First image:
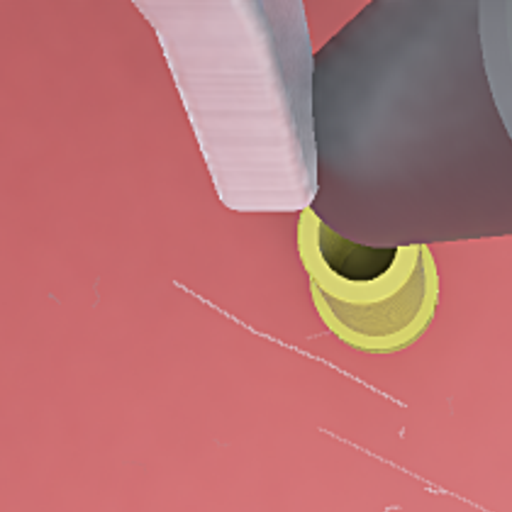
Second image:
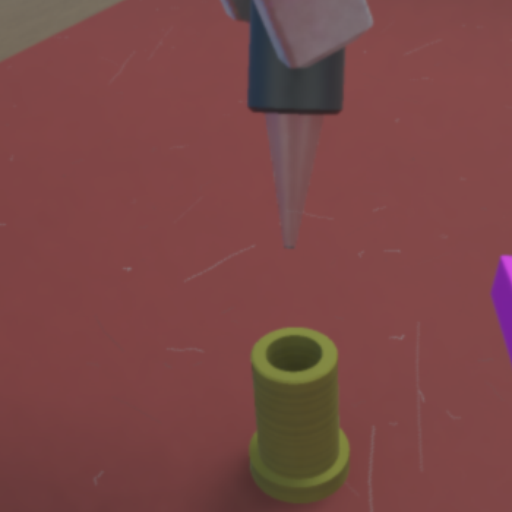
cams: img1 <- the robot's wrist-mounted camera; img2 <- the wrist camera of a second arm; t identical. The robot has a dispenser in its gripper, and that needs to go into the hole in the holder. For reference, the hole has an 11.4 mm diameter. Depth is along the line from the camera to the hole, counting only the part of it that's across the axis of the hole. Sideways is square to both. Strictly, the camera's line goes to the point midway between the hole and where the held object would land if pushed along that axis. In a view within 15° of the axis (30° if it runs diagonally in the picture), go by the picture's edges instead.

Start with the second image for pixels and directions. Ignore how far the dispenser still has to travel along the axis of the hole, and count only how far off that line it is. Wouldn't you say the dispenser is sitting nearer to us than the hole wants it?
Yes
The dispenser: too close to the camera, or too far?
Too close
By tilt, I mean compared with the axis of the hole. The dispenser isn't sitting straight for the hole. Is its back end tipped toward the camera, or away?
Away
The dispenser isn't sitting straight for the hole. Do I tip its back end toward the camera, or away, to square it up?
Toward
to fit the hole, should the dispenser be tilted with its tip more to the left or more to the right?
right
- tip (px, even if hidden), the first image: x=318, y=171
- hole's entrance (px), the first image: x=358, y=238
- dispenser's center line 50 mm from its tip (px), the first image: x=463, y=107
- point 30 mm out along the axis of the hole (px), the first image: x=329, y=162
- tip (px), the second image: x=289, y=247
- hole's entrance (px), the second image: x=293, y=353
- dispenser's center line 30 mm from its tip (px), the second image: x=295, y=82
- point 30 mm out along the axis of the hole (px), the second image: x=287, y=223
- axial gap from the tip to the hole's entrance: 26 mm
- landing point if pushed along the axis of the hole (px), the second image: x=295, y=359
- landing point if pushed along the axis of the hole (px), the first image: x=345, y=235
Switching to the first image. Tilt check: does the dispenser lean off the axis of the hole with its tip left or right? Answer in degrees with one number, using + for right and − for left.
-14
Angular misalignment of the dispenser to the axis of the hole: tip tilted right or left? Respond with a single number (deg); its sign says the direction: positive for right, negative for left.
-14
